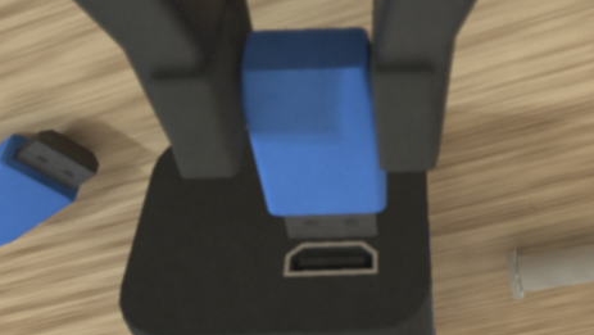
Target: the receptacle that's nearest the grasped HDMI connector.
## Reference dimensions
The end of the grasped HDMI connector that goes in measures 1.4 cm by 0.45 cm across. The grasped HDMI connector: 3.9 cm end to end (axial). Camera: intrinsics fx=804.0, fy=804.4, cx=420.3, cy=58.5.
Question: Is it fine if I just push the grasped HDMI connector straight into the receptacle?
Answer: No. Move the grasped HDMI connector 1 mm left and 1 mm to the far side. Then push it straight in.
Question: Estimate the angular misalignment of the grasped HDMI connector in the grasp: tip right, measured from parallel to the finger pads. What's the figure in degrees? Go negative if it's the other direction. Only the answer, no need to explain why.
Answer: 0
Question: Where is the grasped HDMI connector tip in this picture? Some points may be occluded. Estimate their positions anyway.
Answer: (334, 226)
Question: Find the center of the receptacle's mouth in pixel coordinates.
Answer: (331, 258)
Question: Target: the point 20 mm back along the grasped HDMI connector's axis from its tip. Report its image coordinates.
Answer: (321, 145)
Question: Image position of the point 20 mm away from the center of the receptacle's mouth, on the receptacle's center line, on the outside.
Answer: (318, 187)
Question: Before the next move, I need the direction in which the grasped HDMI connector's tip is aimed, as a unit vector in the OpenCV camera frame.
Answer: [0.02, 0.72, 0.69]
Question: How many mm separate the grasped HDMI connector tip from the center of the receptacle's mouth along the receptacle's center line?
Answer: 11 mm
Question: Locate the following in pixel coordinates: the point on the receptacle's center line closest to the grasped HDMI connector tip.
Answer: (324, 220)
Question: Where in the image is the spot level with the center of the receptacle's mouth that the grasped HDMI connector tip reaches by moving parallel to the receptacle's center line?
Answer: (340, 264)
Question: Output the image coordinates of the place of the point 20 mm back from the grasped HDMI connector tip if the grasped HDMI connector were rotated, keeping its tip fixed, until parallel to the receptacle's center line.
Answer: (320, 145)
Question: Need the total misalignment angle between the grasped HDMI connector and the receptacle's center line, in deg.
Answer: 0
